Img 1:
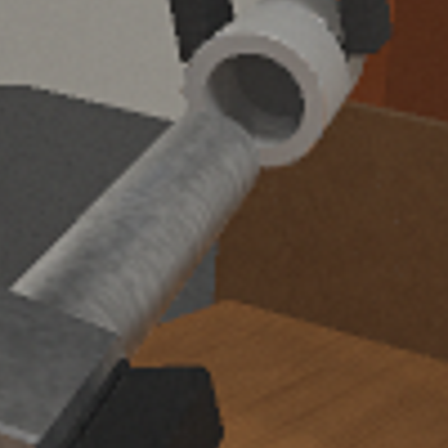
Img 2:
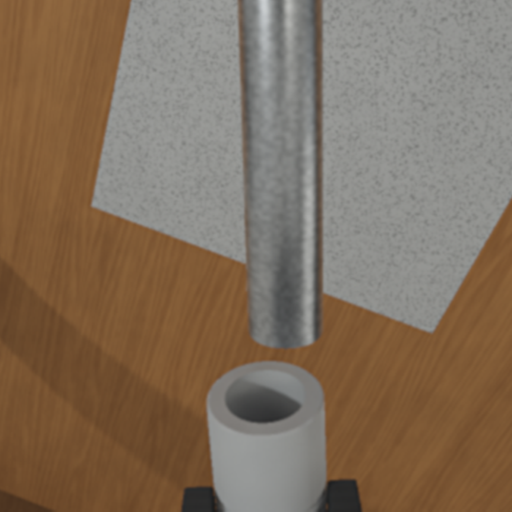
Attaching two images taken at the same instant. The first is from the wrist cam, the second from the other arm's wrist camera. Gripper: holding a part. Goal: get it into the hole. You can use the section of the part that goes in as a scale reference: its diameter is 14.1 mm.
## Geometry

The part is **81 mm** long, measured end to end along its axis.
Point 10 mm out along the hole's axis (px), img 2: (262, 348)
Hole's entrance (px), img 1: (254, 101)
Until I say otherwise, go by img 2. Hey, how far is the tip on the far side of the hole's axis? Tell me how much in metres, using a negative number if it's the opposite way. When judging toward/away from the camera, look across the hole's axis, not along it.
0.005
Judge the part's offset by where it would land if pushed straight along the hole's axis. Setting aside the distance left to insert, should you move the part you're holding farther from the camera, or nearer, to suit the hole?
Nearer
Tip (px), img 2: (285, 328)
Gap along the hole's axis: 0.011 m
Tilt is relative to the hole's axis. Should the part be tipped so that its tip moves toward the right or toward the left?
Its tip should move toward the right.
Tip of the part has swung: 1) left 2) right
1
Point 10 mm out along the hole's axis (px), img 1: (236, 121)
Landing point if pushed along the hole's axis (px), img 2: (288, 376)
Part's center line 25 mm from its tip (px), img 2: (283, 201)
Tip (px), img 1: (211, 157)
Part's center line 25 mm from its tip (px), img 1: (150, 231)
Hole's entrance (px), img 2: (265, 395)
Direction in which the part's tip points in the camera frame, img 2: [0.02, 0.97, 0.24]
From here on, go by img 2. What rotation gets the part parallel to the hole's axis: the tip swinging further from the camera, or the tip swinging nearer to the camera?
Further
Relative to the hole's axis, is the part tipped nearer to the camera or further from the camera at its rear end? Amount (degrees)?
3 degrees further
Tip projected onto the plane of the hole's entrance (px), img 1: (231, 135)
